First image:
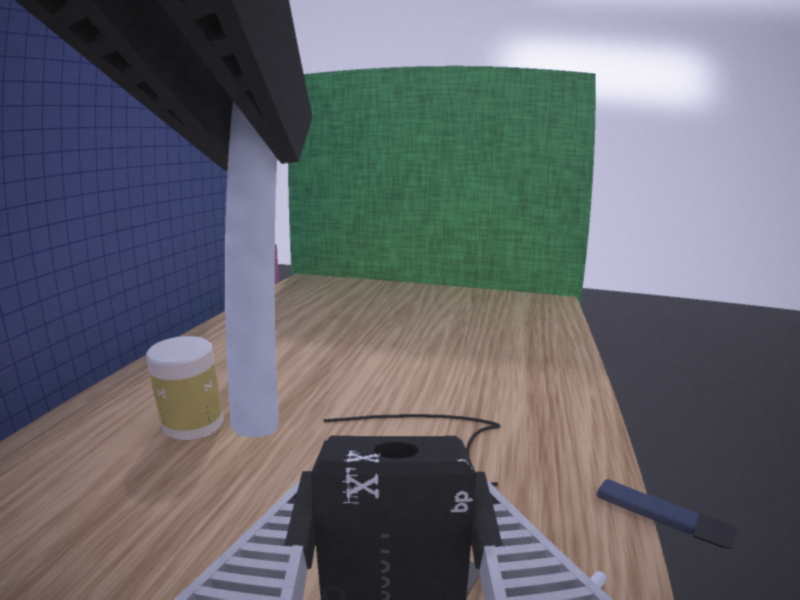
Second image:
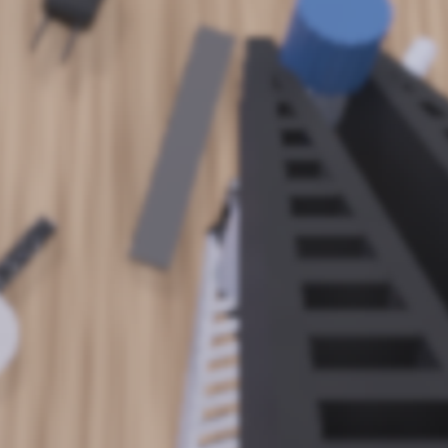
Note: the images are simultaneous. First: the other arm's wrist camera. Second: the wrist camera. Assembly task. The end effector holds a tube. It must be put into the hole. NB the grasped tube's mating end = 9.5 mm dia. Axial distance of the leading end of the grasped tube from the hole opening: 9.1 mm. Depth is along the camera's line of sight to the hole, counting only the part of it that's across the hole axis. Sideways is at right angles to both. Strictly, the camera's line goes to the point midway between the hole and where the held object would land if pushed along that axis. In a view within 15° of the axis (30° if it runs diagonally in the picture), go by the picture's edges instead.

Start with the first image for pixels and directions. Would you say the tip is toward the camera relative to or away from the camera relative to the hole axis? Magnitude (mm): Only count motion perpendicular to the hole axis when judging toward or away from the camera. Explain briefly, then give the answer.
The first image: tip at (255, 429), hole at (395, 449)
The second image: tip at (238, 278), hole at (333, 202)
Let g be the gap along the axis, d the offset away from the first image's camera, and s the offset to the right in the first image
s ≈ -29.5 mm
In the first image it looks 3.0 mm out along the axis: 0.93 g + 0.37 d + 0.06 s = 3.0
In the second image it looks -9.1 mm across the axis (right is positive): -0.8 d + 0.59 s = -9.1
Solving: g = 9.3 mm, d = -10.4 mm
Answer: toward, 10.4 mm

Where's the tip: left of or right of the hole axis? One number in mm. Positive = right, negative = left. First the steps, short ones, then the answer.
Tip at (255, 429), hole at (395, 449)
Gap along the axis ≈ 9.1 mm
Pushed straight in, it lands at (259, 471)
Its miss has a component of 138.4 px left
Scale that way ≈ 4.69 px/mm
Offset = 138.4 / 4.69 = 29.5 mm
Answer: -29.5
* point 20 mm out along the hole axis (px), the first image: (396, 364)
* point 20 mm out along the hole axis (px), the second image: (358, 151)
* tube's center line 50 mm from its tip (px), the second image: (294, 134)
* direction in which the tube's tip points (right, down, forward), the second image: [0.00, 0.56, 0.83]
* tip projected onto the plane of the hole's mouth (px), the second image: (230, 298)

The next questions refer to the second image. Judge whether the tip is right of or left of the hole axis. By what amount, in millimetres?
left, 10.4 mm

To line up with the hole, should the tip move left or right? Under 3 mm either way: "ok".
right
